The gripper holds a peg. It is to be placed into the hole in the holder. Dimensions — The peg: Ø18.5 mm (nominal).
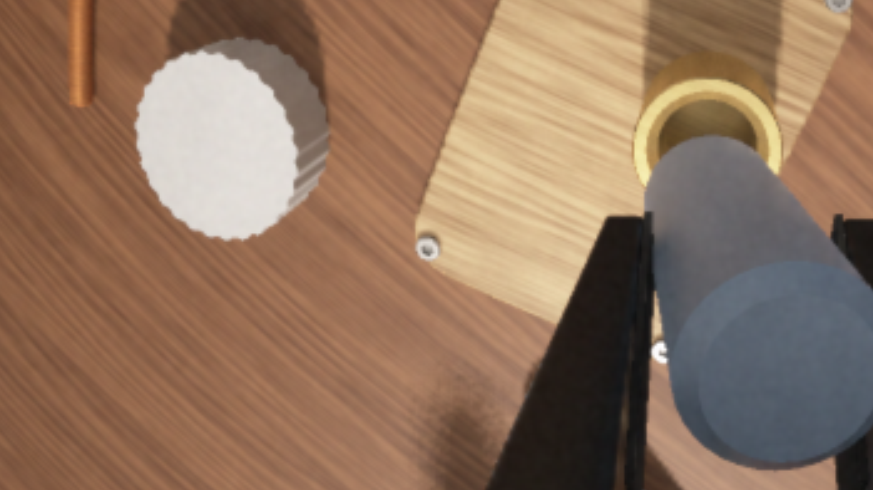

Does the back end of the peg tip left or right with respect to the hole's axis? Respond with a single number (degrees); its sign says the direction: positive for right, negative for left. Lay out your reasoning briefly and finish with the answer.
Tip at (709, 198)
50 mm back along its center line: (771, 336)
If it were straight, that would be at (708, 387)
The difference has a component of 62.0 px right
At about 11.48 px/mm, that's 62.0 / 11.48 = 5.4 mm
Its back end leans asin(5.4 / 50) = 6° that way, so its tip points left
Answer: 6
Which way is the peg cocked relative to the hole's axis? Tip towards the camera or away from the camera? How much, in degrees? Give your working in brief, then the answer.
Tip at (709, 198)
50 mm back along its center line: (771, 336)
If it were straight, that would be at (708, 387)
The difference has a component of 48.9 px towards the camera
At about 9.79 px/mm, that's 48.9 / 9.79 = 5.0 mm
Its back end leans asin(5.0 / 50) = 6° that way, so its tip points away from the camera
Answer: Away, 6°
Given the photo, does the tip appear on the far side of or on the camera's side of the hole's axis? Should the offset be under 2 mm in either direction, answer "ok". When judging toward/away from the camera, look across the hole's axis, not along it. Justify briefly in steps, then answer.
Tip at (709, 198), hole at (707, 151)
Gap along the axis ≈ 40.9 mm
Pushed straight in, it lands at (710, 122)
Its miss has a component of 28.5 px towards the camera
Scale that way ≈ 5.24 px/mm
Offset = 28.5 / 5.24 = 5.4 mm
Answer: Camera's side
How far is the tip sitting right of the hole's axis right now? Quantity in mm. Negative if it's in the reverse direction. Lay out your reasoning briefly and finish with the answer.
Tip at (709, 198), hole at (707, 151)
Gap along the axis ≈ 40.9 mm
Pushed straight in, it lands at (710, 122)
Its miss has a component of 2.2 px right
Scale that way ≈ 5.44 px/mm
Offset = 2.2 / 5.44 = 0.4 mm
Answer: 0.4
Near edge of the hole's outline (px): (708, 101)
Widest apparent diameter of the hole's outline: 102 px
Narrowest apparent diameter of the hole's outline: 97 px
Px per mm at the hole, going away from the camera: 5.2
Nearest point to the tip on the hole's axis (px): (706, 234)
